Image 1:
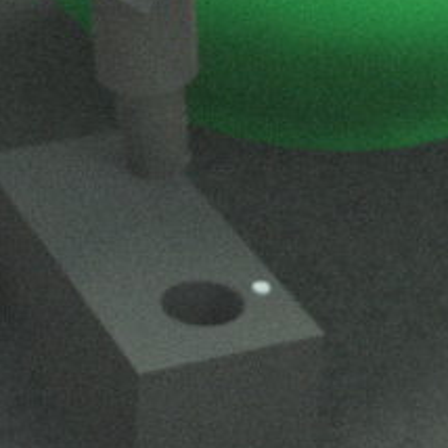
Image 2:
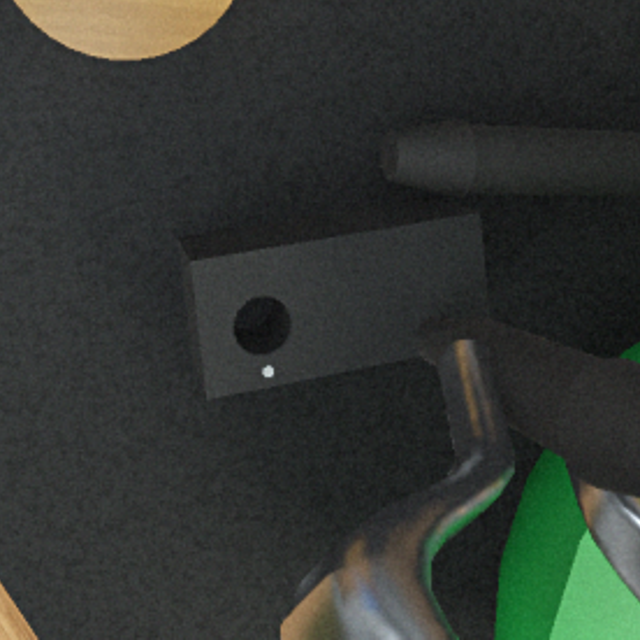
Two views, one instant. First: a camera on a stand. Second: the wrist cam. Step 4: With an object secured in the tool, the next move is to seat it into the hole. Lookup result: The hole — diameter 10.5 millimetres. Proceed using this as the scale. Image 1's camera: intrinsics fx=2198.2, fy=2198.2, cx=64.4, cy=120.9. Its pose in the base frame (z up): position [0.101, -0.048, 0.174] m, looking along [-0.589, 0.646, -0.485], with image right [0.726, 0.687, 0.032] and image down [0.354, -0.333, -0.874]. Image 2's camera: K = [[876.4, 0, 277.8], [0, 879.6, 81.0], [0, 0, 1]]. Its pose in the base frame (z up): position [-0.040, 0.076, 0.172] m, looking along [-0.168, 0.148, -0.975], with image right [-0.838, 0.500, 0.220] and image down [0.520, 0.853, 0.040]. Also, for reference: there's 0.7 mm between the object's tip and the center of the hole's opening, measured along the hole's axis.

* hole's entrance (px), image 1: [201, 301]
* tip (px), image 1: [156, 162]
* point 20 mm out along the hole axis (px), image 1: [212, 164]
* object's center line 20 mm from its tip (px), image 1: [144, 36]
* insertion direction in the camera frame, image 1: [-0.03, 0.87, 0.49]
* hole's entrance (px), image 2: [262, 325]
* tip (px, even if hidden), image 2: [437, 339]
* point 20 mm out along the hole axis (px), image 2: [288, 365]
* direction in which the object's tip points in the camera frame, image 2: [-0.22, 0.10, 0.97]
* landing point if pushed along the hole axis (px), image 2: [436, 338]
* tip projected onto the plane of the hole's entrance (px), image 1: [156, 167]
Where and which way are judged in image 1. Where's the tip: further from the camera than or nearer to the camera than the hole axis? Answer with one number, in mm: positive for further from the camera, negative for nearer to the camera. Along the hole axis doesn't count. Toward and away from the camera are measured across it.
32.8
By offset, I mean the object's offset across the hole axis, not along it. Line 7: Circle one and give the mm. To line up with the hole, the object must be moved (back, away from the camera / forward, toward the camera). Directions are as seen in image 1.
Forward, toward the camera, 32.8 mm
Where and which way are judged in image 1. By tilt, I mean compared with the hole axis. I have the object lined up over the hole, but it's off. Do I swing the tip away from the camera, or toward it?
Toward the camera.
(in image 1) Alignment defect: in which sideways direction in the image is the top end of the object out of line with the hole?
Left
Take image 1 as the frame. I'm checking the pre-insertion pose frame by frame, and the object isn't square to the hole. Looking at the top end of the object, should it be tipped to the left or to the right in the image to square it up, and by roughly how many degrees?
To the right, about 7°
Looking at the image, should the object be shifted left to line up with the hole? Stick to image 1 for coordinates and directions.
No
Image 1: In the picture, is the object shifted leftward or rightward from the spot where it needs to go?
It's shifted leftward.
